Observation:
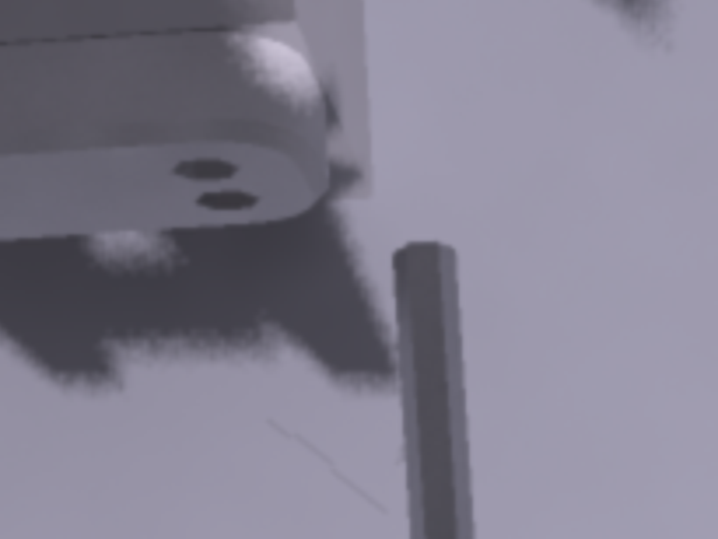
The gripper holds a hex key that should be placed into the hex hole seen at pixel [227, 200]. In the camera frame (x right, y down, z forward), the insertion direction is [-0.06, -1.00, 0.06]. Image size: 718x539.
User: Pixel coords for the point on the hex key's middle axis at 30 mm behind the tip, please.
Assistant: (440, 506)

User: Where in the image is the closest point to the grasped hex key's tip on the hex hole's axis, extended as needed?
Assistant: (231, 284)

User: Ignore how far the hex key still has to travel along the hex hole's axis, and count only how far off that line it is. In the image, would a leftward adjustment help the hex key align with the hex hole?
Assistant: Yes

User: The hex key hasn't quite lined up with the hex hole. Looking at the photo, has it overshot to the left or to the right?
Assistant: It has overshot to the right.

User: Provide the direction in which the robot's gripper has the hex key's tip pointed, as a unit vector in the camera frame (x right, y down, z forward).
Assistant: [-0.07, -1.00, 0.06]

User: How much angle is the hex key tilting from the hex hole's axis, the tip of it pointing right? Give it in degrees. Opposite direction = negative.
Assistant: -1

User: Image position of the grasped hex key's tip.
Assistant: (423, 248)

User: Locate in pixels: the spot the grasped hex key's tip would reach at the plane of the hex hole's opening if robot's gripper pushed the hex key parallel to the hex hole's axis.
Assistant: (419, 160)

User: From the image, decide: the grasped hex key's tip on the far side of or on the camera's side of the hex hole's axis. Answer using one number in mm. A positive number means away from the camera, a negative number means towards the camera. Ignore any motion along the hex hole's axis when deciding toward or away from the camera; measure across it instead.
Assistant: -13.2

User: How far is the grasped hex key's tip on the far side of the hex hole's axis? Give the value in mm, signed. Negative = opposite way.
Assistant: -13.2

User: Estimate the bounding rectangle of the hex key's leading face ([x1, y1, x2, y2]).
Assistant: [397, 240, 449, 255]

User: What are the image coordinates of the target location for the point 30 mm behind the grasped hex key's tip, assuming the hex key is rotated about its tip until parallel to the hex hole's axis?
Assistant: (437, 506)

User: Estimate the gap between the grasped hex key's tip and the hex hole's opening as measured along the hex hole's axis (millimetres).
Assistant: 10.3 mm
